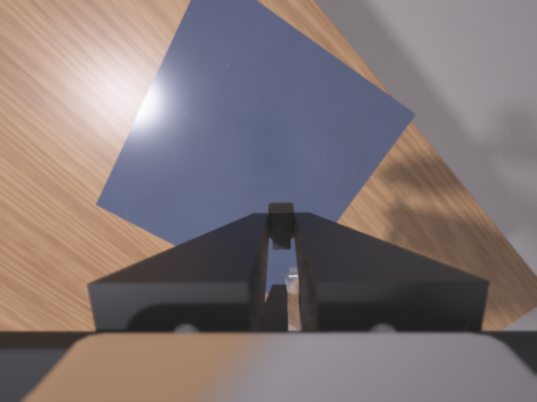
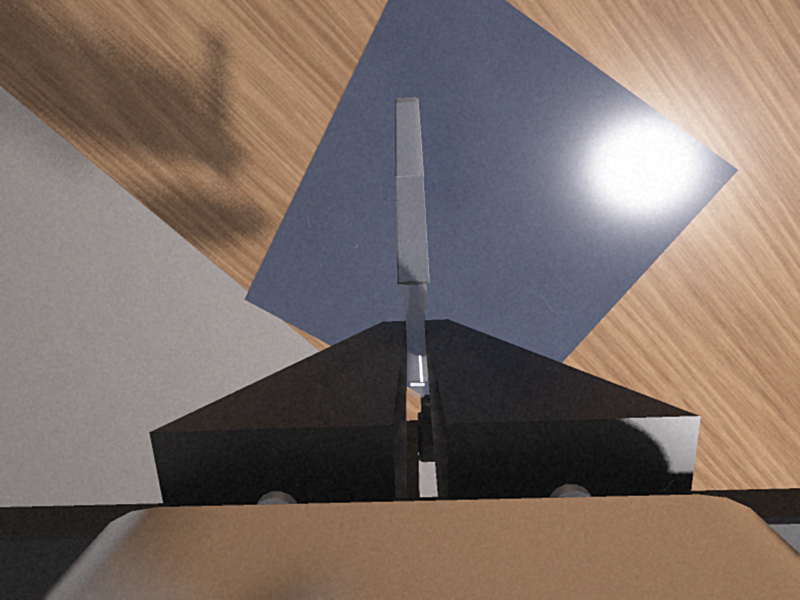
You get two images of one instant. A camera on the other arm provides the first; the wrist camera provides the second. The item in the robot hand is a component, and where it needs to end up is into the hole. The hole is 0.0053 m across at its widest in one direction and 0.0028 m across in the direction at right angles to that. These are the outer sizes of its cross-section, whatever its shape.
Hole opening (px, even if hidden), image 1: [281, 245]
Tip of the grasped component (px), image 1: [293, 267]
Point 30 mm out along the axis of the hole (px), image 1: [282, 285]
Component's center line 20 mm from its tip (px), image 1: [293, 294]
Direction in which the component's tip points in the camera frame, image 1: [-0.04, -0.87, -0.49]
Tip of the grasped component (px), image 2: [418, 396]
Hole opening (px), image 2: [433, 398]
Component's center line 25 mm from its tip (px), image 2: [415, 328]
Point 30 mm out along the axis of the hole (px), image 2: [431, 322]
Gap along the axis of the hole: 6.1 mm
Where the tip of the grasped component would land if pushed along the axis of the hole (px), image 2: [418, 411]
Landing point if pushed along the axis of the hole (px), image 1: [293, 258]
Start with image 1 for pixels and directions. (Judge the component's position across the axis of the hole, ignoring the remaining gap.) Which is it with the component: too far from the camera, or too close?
Too close to the camera, 10.5 mm.
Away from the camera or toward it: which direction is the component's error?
Toward the camera.
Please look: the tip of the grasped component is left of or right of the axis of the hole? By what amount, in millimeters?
Right, 6.0 mm
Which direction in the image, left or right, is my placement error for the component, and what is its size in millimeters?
Right, 6.0 mm
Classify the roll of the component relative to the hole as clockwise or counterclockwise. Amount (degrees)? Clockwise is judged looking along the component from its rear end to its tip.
Can't tell exactly from this view: somewhere between 28.0° clockwise and 13.0° counterclockwise. A closer look or another angle would help.
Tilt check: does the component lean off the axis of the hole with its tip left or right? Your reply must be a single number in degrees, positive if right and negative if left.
0.0
